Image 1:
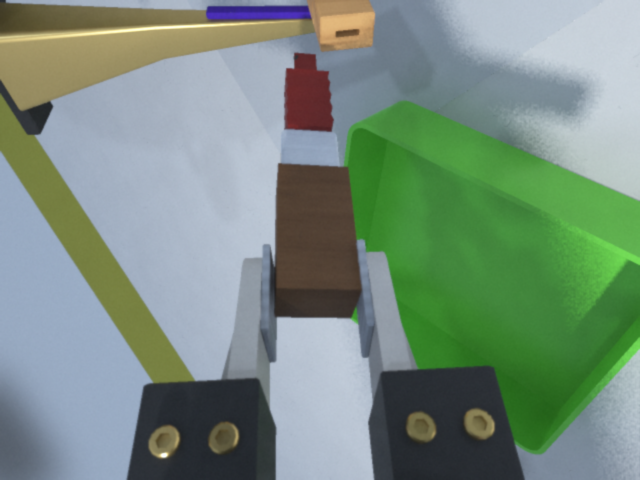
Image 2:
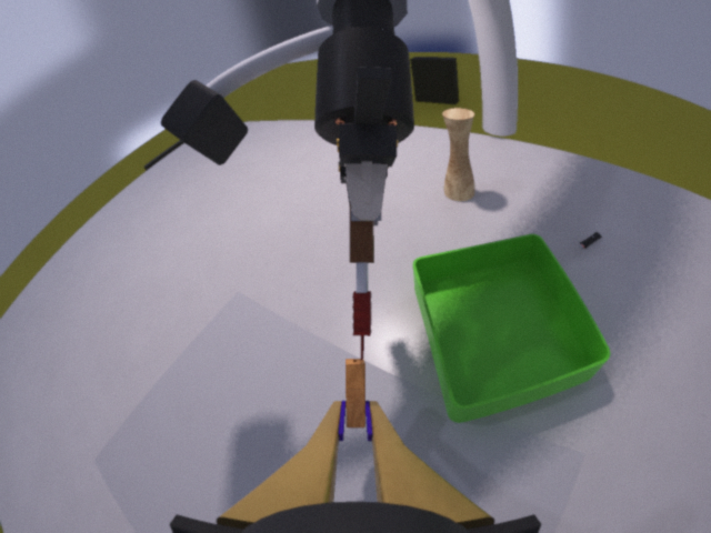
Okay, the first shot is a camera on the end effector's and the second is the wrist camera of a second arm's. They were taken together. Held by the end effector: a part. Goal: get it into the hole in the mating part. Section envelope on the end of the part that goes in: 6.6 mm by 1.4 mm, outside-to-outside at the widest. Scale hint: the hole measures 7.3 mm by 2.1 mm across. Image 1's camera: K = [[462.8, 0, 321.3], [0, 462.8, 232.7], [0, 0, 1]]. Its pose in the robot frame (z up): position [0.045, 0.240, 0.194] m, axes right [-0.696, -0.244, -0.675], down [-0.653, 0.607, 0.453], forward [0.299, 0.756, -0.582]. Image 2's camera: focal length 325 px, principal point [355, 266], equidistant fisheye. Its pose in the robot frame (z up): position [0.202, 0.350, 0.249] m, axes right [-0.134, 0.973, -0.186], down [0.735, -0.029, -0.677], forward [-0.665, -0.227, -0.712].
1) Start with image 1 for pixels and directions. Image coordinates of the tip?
[304, 55]
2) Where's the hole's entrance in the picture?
[347, 33]
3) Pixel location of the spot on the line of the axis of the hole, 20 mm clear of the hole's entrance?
[361, 72]
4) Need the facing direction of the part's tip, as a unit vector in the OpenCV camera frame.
[-0.05, -0.80, 0.59]
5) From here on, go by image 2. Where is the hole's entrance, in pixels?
[355, 361]
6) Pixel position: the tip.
[362, 358]
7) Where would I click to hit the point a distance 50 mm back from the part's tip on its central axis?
[362, 266]
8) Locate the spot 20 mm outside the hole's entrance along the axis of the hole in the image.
[355, 327]
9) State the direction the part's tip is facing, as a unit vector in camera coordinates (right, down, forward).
[0.00, 1.00, 0.00]
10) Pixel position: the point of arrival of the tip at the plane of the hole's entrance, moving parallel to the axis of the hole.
[362, 365]
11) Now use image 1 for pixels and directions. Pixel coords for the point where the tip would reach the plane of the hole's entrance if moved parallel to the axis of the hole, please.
[303, 48]
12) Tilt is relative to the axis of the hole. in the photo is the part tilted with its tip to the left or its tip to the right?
right
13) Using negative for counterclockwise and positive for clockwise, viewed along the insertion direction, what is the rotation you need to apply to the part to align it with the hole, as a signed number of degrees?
-8°
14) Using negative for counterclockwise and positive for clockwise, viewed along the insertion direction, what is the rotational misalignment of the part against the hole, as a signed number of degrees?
+8°
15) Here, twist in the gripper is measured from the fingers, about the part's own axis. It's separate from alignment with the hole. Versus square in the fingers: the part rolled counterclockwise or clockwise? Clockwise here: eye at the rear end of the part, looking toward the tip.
clockwise
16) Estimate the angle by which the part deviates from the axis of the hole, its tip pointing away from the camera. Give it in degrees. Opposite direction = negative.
2
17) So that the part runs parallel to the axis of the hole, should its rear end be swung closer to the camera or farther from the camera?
farther
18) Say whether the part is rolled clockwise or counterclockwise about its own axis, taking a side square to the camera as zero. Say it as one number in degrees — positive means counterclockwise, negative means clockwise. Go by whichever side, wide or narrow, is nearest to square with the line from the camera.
-8
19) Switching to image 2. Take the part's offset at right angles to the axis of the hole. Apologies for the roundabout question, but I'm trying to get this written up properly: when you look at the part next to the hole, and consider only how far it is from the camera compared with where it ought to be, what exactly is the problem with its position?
It's too close to the camera
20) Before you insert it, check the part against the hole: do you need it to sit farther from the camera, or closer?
Farther
